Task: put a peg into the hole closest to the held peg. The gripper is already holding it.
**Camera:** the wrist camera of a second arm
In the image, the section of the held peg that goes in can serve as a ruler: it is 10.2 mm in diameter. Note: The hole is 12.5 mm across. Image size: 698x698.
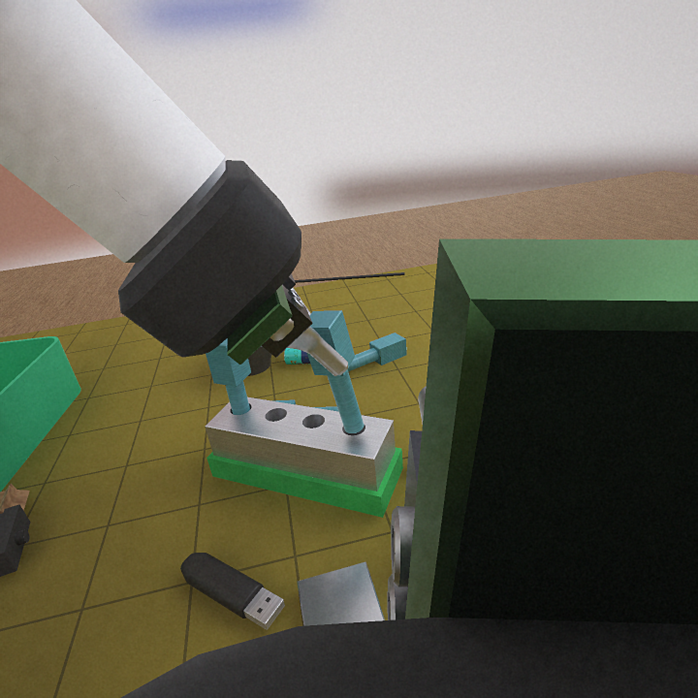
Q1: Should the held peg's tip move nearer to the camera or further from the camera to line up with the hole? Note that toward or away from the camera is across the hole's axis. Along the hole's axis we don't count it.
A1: further
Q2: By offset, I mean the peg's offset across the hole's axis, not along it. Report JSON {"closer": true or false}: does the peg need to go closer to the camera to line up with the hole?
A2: {"closer": false}
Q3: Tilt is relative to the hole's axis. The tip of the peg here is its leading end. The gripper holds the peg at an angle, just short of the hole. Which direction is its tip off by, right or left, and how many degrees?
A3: Right, 8 degrees
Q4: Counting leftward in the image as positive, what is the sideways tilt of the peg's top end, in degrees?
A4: 8°
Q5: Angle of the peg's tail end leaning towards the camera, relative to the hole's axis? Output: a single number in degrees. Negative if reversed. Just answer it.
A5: 4
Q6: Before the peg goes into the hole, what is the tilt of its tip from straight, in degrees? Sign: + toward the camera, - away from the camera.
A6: -4°
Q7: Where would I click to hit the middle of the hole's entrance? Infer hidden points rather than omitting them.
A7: [353, 428]
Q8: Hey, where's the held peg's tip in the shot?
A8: [354, 428]
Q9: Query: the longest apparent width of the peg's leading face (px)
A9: 15
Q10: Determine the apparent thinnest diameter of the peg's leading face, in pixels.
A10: 10
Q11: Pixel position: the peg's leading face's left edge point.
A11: [347, 429]
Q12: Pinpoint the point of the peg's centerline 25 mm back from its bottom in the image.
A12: [343, 390]
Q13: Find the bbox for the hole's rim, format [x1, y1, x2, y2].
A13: [342, 420, 365, 435]
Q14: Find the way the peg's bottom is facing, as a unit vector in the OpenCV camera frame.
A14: [0.24, 0.82, 0.52]
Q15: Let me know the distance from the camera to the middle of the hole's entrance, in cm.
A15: 24.9 cm
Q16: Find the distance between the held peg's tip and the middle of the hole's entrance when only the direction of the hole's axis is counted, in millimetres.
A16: 4
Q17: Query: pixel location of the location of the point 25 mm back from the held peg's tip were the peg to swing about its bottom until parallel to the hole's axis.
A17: [350, 387]
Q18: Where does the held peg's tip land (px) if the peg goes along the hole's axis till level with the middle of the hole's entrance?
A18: [355, 434]
